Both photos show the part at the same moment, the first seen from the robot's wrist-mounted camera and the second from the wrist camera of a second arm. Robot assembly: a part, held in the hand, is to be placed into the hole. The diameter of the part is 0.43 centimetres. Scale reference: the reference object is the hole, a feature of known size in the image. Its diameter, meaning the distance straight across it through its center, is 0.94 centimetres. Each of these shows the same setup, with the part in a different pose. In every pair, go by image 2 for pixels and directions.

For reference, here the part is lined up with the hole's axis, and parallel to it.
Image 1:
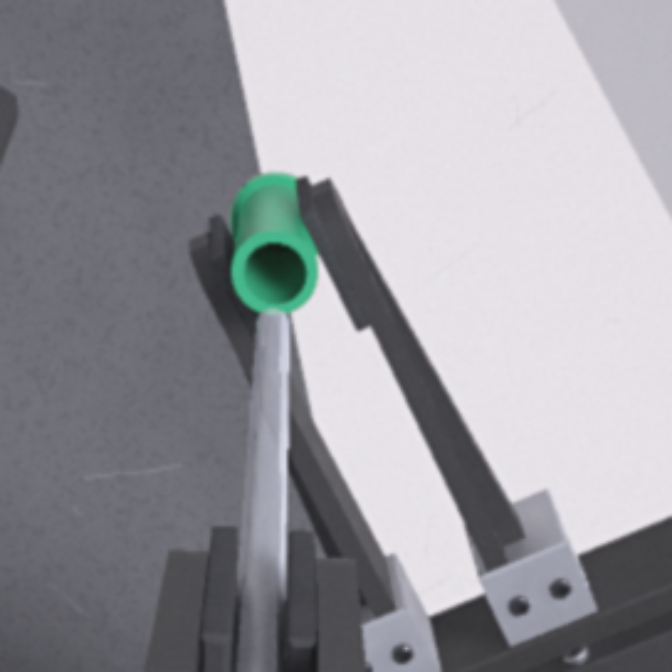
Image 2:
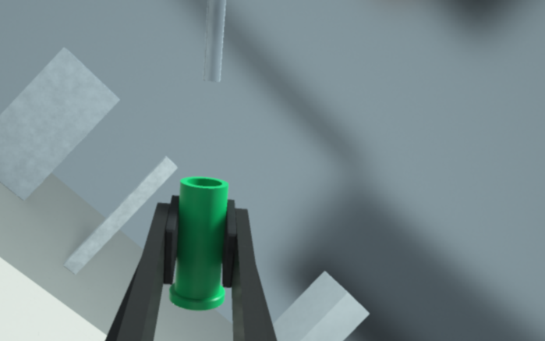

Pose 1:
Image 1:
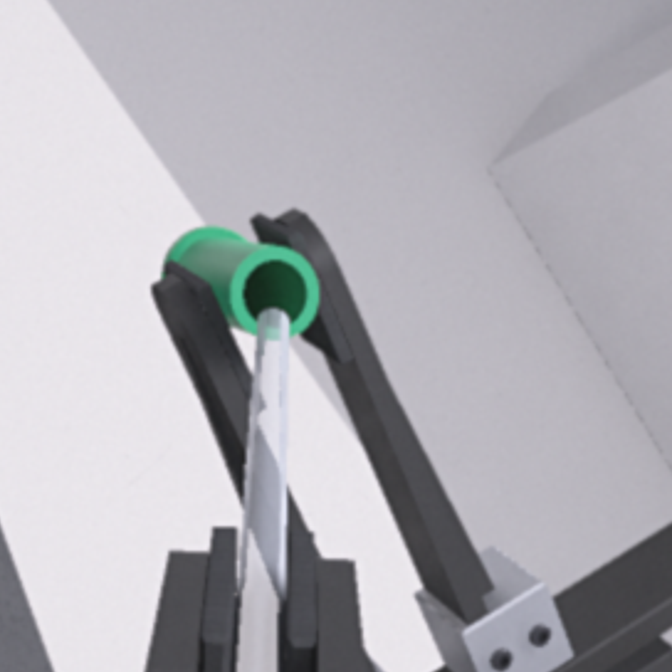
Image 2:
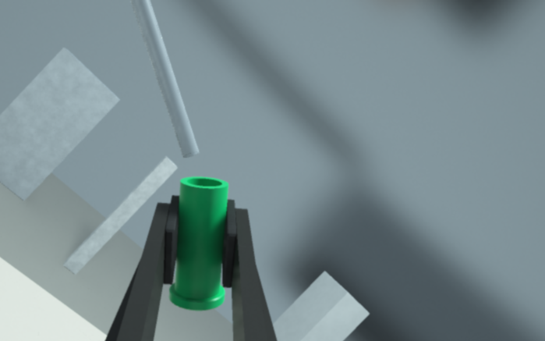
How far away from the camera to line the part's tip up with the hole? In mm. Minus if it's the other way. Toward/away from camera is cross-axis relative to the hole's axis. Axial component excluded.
1.8
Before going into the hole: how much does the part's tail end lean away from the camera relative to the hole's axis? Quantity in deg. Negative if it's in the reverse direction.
-2
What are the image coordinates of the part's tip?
(191, 154)
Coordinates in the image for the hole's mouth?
(204, 182)
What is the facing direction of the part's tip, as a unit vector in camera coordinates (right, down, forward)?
[0.26, 0.89, 0.37]

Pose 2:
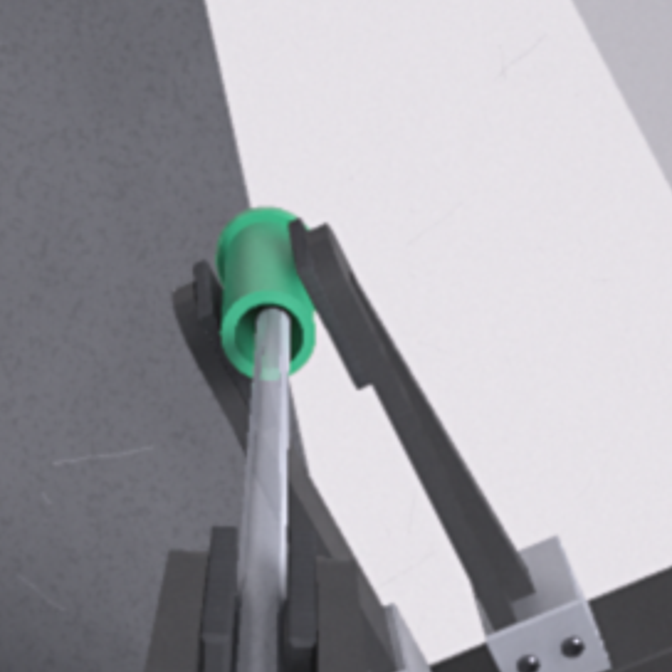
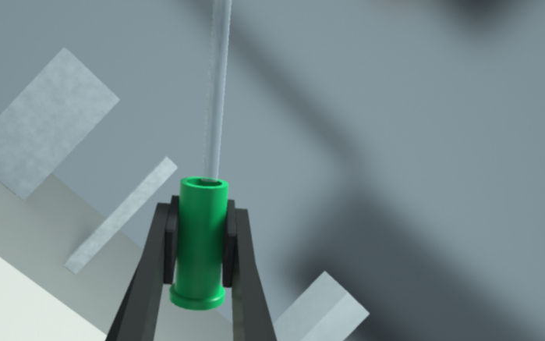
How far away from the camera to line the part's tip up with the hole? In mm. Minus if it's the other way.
-1.3
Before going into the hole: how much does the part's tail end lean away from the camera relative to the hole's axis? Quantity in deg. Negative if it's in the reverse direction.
4
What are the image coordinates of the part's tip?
(209, 180)
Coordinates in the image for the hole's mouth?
(204, 182)
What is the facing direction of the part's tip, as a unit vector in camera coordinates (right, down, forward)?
[-0.10, 0.96, 0.26]

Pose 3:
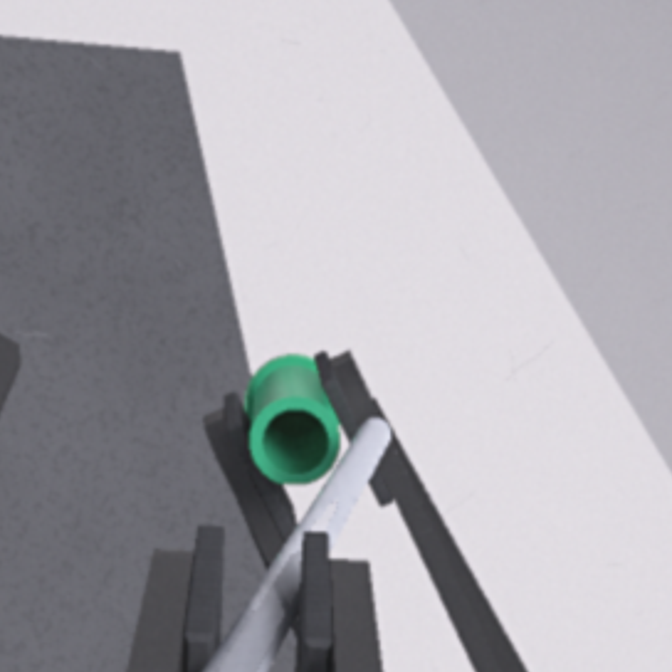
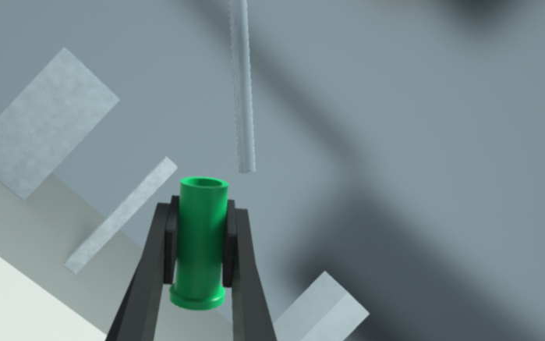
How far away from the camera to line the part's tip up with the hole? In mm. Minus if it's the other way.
2.4
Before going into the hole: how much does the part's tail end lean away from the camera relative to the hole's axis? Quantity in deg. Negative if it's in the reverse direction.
3
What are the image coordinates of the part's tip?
(247, 171)
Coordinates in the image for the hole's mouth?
(204, 182)
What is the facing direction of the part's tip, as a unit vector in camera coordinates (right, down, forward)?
[0.05, 0.96, 0.27]

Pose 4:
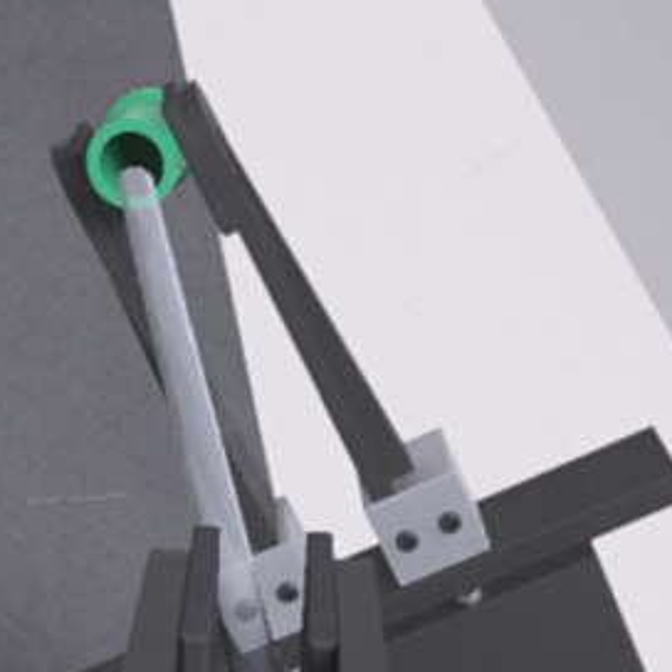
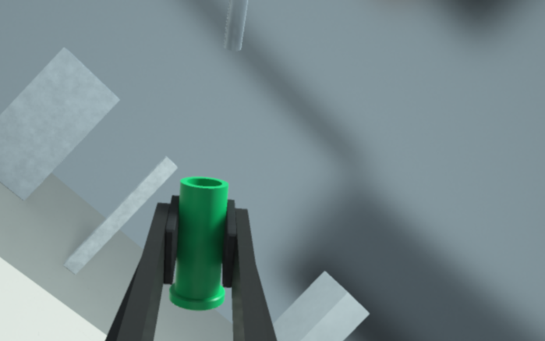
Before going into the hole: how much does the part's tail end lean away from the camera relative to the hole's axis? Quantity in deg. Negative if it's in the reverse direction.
-21
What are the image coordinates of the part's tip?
(232, 47)
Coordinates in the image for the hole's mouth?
(204, 182)
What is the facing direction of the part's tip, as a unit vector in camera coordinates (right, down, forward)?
[-0.17, 0.76, 0.63]
